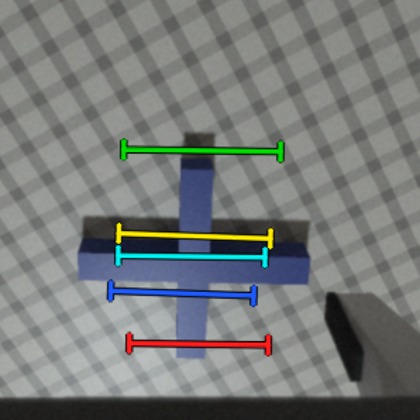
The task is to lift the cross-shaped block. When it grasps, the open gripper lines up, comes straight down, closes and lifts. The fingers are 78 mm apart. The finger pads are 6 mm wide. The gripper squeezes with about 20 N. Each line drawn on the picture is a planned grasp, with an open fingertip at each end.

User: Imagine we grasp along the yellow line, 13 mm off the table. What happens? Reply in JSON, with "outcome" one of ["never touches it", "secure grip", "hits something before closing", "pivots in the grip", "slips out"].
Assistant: {"outcome": "secure grip"}
